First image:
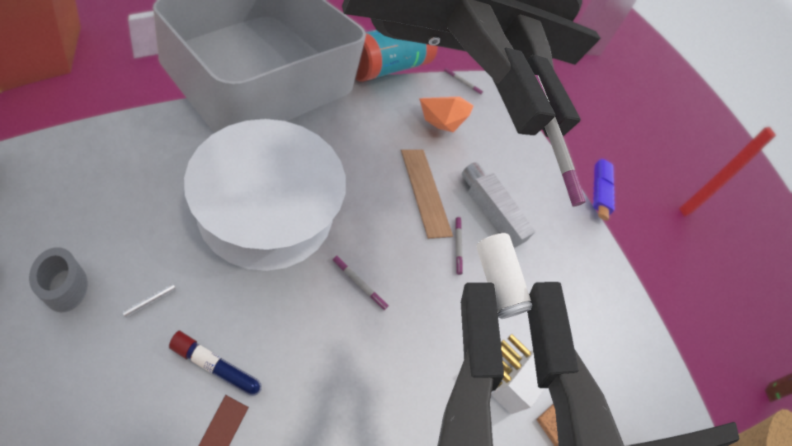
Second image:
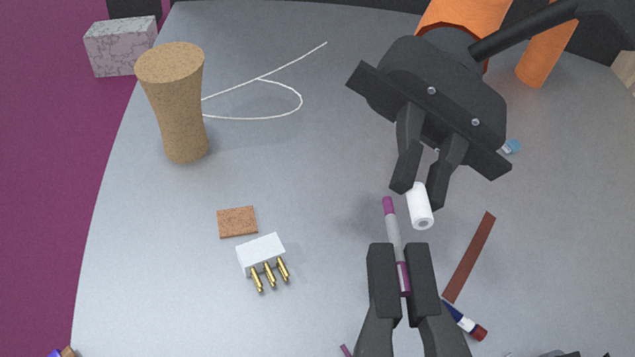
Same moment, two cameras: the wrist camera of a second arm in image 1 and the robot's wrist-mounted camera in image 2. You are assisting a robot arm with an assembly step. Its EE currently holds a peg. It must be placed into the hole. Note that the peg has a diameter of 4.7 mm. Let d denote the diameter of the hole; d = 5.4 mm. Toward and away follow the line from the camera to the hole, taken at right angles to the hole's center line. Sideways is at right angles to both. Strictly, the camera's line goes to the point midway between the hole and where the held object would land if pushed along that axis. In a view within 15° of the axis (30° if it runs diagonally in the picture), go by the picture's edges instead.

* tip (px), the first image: [578, 204]
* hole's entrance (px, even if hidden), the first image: [492, 240]
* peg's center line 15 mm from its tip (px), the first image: [564, 161]
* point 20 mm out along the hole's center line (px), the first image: [473, 184]
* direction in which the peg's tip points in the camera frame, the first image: [0.20, 0.94, -0.28]
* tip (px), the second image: [386, 199]
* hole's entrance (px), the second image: [423, 223]
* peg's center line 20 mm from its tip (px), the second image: [393, 234]
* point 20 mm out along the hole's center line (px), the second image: [430, 258]
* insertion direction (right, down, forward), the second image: [0.01, -0.71, 0.70]
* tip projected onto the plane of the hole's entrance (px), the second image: [386, 196]
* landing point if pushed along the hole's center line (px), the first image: [580, 209]
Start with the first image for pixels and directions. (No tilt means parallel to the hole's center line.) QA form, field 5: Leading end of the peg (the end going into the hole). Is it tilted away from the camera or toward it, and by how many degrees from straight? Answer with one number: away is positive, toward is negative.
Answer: 4°
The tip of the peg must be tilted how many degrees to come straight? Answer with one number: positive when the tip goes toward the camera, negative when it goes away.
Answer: +4°
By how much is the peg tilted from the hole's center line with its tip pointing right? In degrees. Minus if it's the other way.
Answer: -4
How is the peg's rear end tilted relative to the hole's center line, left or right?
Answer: right
